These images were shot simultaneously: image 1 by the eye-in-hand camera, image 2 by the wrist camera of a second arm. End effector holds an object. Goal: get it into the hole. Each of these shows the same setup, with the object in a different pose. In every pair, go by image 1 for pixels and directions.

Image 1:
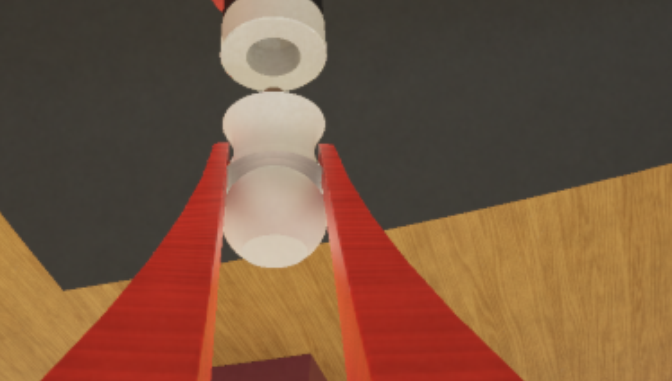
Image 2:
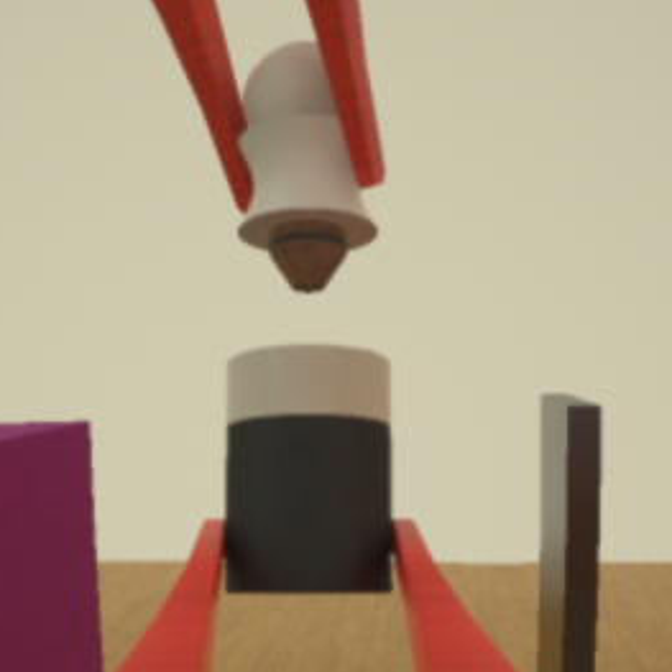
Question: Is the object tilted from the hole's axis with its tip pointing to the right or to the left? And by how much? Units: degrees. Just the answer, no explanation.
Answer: 0 degrees
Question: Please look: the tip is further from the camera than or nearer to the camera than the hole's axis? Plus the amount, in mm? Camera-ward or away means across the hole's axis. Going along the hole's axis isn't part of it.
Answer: 0.0 mm
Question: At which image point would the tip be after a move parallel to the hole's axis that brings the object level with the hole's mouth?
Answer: (273, 57)
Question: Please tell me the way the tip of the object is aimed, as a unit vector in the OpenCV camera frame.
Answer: [0.01, -0.78, 0.63]

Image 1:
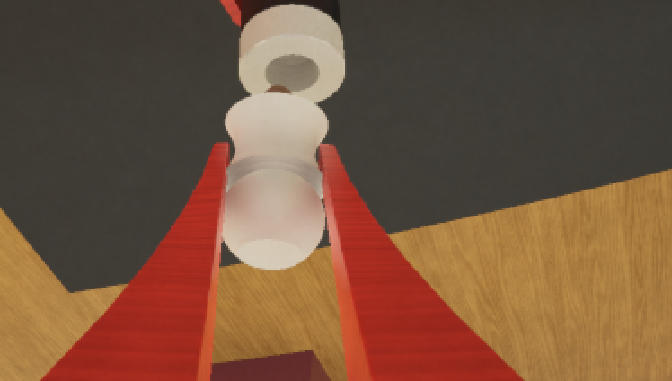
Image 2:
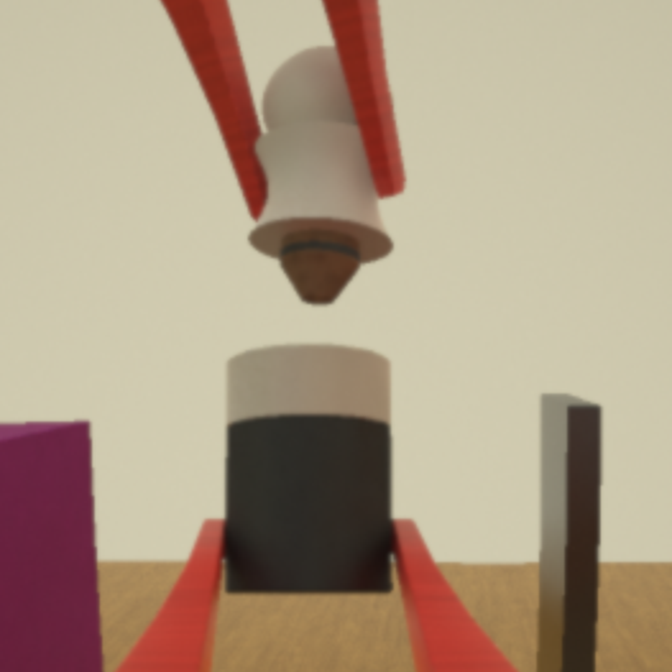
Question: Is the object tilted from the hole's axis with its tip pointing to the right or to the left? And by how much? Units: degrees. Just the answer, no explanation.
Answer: 3 degrees right
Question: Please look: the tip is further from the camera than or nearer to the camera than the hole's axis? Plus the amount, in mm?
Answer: 3.1 mm nearer
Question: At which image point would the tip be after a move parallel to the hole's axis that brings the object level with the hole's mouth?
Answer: (278, 64)
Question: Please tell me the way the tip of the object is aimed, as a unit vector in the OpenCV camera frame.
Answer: [0.05, -0.80, 0.59]

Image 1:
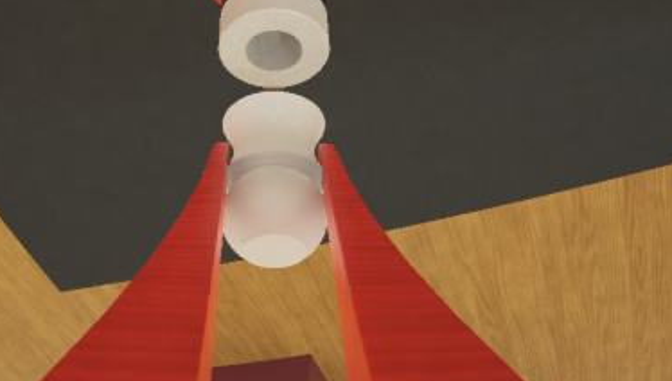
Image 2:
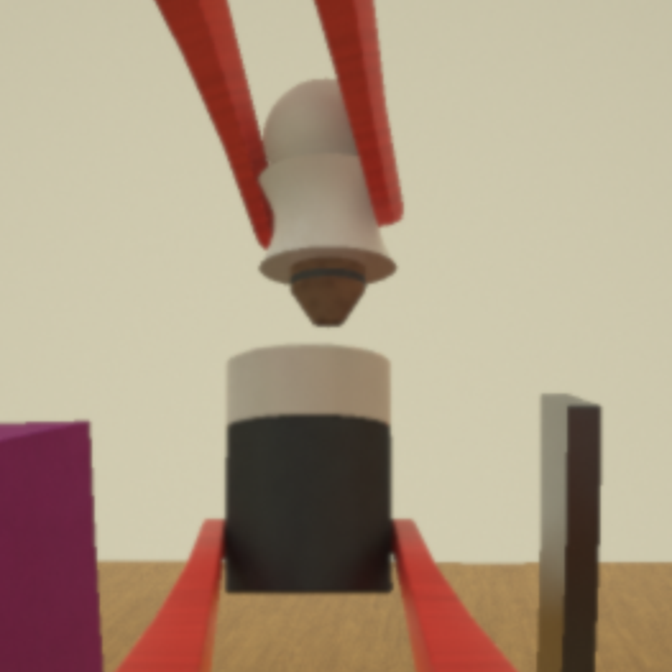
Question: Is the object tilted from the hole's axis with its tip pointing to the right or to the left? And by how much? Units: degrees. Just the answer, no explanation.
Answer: 0 degrees
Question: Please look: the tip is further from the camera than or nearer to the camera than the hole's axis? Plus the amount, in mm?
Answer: 6.2 mm further
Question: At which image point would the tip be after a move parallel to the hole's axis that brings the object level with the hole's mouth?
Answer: (273, 70)
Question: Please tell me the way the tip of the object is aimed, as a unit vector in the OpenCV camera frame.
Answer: [0.01, -0.78, 0.63]

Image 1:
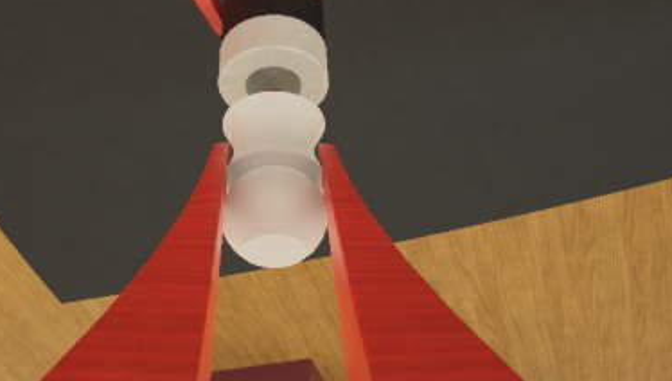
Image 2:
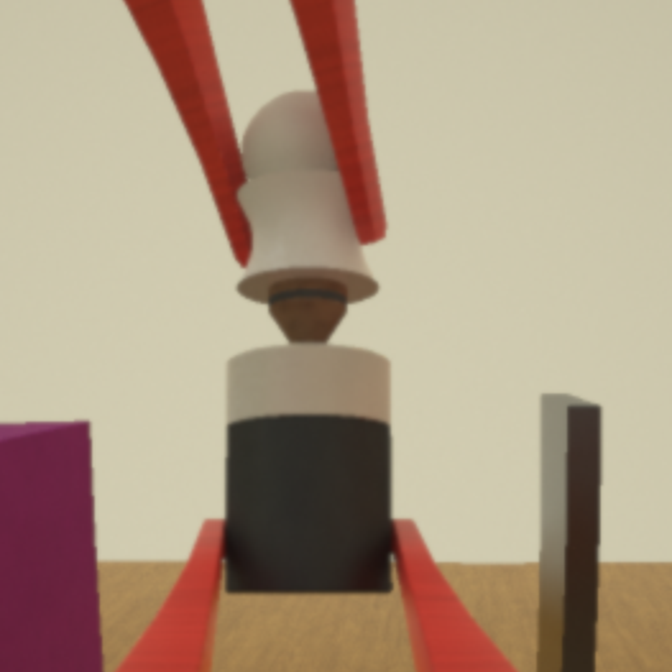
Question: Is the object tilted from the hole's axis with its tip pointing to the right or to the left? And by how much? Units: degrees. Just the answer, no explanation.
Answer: 0 degrees
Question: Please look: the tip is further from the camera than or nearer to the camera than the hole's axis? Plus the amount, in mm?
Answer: 0.0 mm
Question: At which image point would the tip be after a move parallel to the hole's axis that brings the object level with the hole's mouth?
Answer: (273, 86)
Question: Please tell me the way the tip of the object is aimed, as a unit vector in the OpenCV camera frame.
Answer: [0.01, -0.77, 0.63]

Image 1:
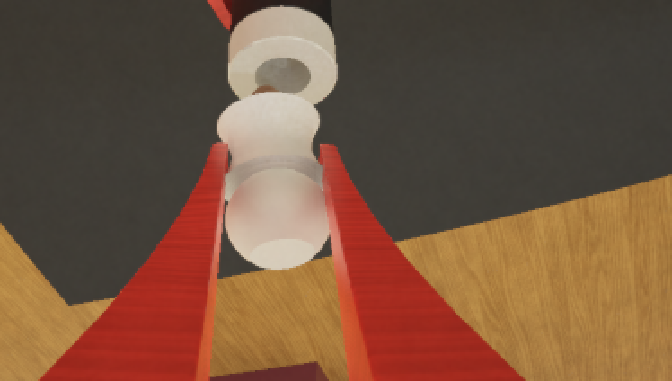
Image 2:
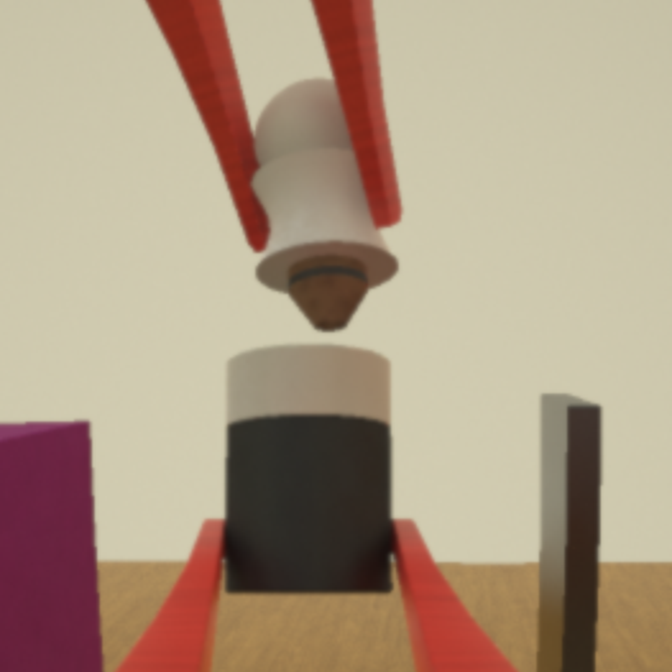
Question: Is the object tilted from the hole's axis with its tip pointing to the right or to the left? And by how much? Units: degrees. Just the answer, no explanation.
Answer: 5 degrees left
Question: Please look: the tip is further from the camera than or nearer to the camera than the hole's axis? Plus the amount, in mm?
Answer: 0.3 mm nearer
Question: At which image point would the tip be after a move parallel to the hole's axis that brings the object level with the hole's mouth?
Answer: (265, 76)
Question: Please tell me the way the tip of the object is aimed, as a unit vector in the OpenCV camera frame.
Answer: [-0.08, -0.80, 0.59]
